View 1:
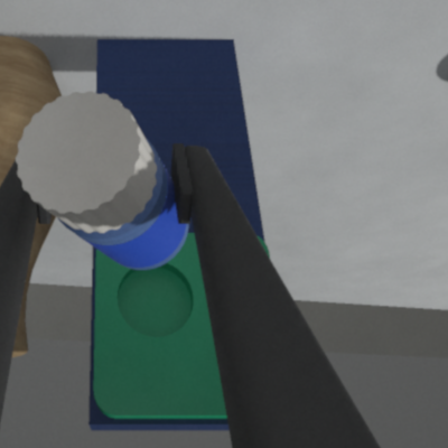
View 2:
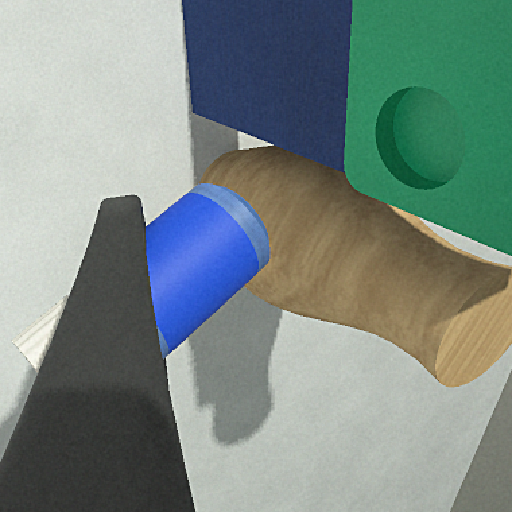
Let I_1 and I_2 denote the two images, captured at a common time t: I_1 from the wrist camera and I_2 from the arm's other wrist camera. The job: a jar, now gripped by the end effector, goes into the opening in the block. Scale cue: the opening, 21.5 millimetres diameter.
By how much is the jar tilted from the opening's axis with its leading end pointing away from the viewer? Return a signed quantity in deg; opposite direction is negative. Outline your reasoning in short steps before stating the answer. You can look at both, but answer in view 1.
Leading end at [144, 225]
30 mm back along its center line: [107, 184]
If it were straight, that would be at [152, 157]
The difference has a component of 30.4 px toward the viewer
At about 5.07 px/mm, that's 30.4 / 5.07 = 6.0 mm
Its back end leans asin(6.0 / 30) = 12° that way, so its leading end points away from the viewer
Answer: 12
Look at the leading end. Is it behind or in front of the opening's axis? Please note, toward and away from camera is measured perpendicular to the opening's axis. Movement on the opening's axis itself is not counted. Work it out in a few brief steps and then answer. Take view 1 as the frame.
View 1: leading end at [144, 225], opening at [155, 297]
View 2: leading end at [236, 220], opening at [416, 139]
Let g be the gap along the axis, d the offset away from view 1's camera, and s the offset to the right in view 1
s ≈ -5.6 mm
In view 1 it looks 14.3 mm out along the axis: 0.28 g + 0.96 d + 0.06 s = 14.3
In view 2 it looks 33.1 mm out along the axis: 0.68 g + 0.53 d - 0.5 s = 33.1
Solving: g = 42.3 mm, d = 2.9 mm
Answer: behind
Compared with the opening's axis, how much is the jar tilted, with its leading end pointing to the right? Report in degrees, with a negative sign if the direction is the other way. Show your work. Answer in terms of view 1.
Leading end at [144, 225]
30 mm back along its center line: [107, 184]
If it were straight, that would be at [152, 157]
The difference has a component of 39.4 px to the left
At about 5.76 px/mm, that's 39.4 / 5.76 = 6.8 mm
Its back end leans asin(6.8 / 30) = 13° that way, so its leading end points to the right
Answer: 13
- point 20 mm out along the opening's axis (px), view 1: [160, 274]
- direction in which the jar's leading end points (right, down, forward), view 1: [0.26, 0.38, 0.89]
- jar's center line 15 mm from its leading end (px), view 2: [180, 268]
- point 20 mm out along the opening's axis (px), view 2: [341, 168]
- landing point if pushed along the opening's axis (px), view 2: [398, 156]
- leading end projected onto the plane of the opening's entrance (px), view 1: [137, 283]
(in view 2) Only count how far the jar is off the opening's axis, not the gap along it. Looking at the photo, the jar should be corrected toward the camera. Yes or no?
Yes
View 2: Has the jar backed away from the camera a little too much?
Yes
